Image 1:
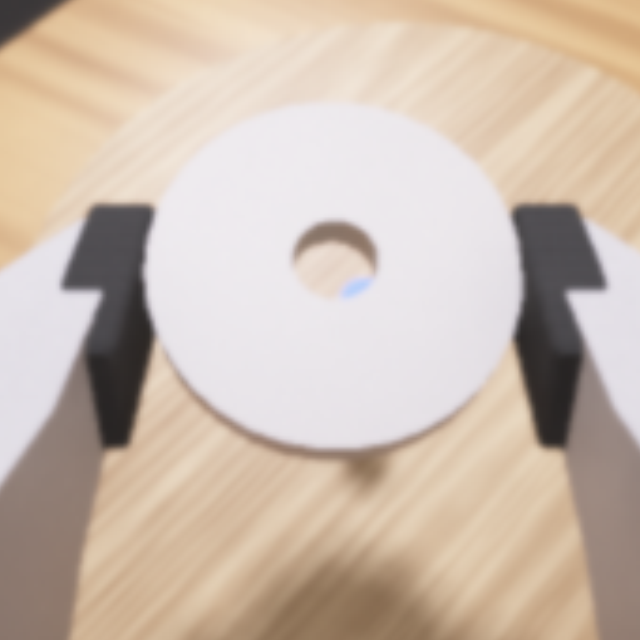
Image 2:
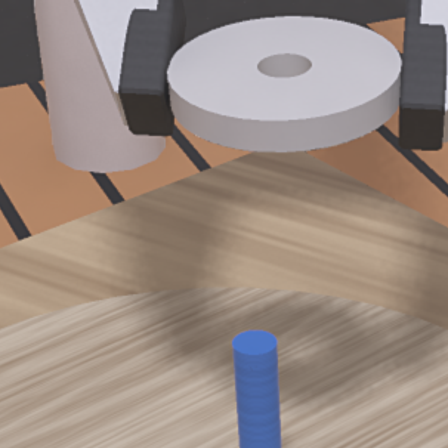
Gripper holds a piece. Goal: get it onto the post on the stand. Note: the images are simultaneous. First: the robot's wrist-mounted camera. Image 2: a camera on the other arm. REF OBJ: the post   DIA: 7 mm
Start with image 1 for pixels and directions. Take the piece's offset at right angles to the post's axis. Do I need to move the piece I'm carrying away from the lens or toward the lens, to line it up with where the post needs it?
I need to move it away from the lens.
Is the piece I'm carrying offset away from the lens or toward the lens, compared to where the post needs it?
It's offset toward the lens.
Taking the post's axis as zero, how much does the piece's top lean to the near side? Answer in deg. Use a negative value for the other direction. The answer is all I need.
-2
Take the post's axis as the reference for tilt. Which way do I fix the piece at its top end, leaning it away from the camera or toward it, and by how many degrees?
Toward the camera, 2°
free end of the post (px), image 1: (365,302)
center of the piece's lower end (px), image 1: (332,280)
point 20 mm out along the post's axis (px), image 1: (374,243)
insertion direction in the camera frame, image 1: [-0.02, 0.44, 0.90]
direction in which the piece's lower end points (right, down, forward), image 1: [-0.05, 0.48, 0.88]
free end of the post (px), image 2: (254,342)
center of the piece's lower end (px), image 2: (286,97)
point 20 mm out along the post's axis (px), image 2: (248,228)
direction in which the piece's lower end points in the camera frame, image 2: [0.02, 0.74, 0.68]
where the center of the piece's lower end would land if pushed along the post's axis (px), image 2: (294,307)
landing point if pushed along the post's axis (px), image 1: (327,380)
